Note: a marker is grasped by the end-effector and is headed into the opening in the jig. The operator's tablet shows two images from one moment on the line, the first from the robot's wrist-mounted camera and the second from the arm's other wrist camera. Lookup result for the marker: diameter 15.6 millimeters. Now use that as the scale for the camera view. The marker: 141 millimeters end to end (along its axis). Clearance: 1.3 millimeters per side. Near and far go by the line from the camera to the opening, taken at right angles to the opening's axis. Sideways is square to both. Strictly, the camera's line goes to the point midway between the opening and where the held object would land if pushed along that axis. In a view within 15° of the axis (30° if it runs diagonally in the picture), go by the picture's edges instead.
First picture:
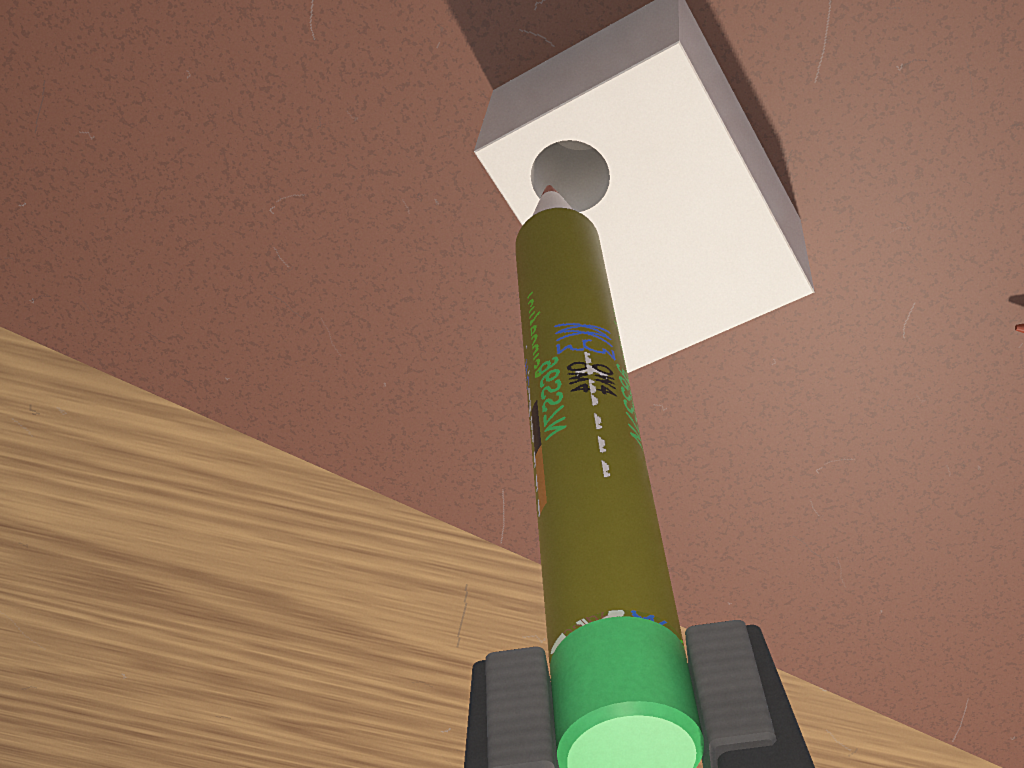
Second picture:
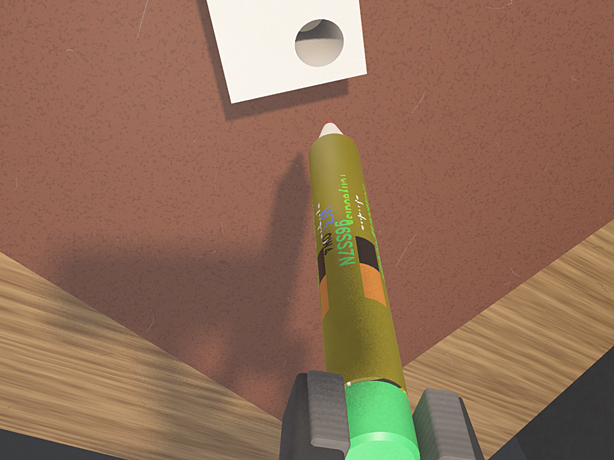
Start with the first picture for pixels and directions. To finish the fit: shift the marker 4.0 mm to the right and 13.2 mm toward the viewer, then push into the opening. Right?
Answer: No. That move goes the wrong way. Swing the marker's rear end 8° to the left, pivoting on its leading end. Shift the marker 4.0 mm to the right and 13.2 mm away from the viewer. Then guide it straight in.
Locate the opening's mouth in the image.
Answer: [570, 177]
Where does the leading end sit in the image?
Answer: [549, 188]
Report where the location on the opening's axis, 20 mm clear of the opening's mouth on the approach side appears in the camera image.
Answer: [564, 216]
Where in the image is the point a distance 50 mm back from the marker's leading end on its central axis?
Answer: [567, 315]
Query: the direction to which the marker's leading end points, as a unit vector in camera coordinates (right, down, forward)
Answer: [-0.04, -0.56, 0.83]
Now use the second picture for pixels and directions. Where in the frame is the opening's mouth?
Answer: [319, 43]
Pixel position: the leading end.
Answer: [328, 121]
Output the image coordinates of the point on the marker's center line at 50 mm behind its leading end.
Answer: [339, 198]
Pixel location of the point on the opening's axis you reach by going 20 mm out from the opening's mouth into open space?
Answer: [330, 65]
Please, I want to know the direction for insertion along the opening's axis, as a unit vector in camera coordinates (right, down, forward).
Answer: [-0.17, -0.58, 0.79]
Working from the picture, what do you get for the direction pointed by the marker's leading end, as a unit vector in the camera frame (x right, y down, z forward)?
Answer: [-0.04, -0.56, 0.83]
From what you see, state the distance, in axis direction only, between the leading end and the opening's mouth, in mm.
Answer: 34.7 mm
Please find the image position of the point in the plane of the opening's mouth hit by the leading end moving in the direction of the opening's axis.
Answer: [310, 78]
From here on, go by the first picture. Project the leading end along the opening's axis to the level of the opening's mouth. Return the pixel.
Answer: [561, 121]
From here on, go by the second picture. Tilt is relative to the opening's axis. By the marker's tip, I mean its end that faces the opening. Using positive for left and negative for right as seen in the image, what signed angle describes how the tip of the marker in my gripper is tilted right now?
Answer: -6°
